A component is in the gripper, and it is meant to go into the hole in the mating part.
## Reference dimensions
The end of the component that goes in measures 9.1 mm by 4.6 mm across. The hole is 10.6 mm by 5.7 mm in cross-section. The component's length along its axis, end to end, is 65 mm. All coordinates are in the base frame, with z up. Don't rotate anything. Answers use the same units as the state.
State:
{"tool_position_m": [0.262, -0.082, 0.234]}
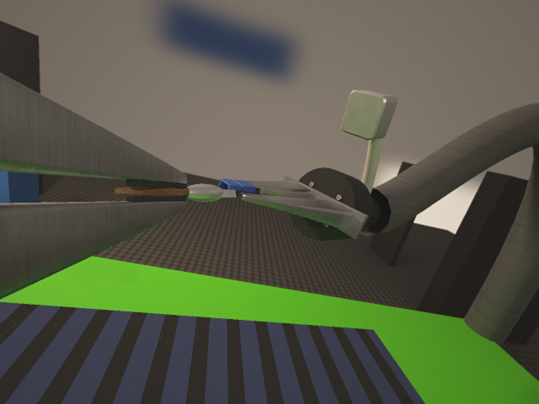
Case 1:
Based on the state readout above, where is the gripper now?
[0.262, -0.082, 0.234]
